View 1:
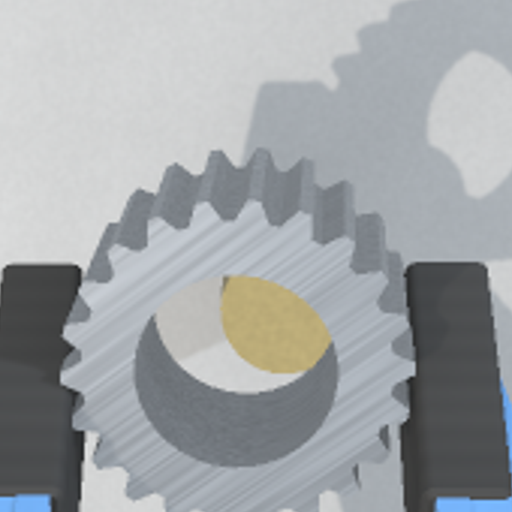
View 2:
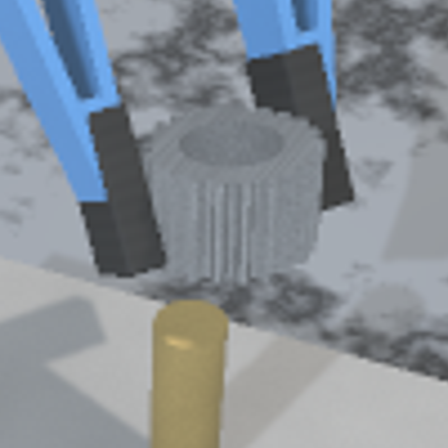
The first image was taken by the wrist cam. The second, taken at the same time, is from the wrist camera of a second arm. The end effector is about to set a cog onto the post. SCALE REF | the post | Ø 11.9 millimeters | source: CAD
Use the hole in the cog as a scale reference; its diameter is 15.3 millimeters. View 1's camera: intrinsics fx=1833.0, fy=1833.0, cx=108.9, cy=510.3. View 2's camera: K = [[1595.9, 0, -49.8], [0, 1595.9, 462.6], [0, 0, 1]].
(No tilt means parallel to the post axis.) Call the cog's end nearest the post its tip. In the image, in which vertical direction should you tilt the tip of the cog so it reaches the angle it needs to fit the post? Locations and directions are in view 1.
Down

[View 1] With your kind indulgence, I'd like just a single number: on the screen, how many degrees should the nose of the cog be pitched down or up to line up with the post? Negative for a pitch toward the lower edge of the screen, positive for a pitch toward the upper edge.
-8°

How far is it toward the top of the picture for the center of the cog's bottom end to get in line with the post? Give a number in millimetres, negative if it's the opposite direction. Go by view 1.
-3.5

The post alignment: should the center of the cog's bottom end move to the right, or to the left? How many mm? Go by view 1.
3.7 mm right

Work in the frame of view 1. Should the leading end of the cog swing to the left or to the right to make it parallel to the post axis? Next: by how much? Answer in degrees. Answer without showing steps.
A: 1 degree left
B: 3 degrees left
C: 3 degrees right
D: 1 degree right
B

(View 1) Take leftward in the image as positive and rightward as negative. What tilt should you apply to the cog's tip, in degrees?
3°
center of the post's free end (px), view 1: [285, 310]
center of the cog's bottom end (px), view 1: [245, 306]
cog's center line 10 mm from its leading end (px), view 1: [239, 346]
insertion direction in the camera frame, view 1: [0.07, -0.29, 0.96]
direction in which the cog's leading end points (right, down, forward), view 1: [0.12, -0.41, 0.90]
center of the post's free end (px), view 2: [190, 323]
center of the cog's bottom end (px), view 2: [228, 240]
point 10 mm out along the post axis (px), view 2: [193, 274]
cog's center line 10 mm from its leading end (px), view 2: [230, 180]
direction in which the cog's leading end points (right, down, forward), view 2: [0.08, 0.79, 0.60]
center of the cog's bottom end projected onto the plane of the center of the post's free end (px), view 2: [222, 329]
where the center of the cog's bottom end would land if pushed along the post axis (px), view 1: [245, 271]

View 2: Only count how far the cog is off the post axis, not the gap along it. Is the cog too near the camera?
Yes
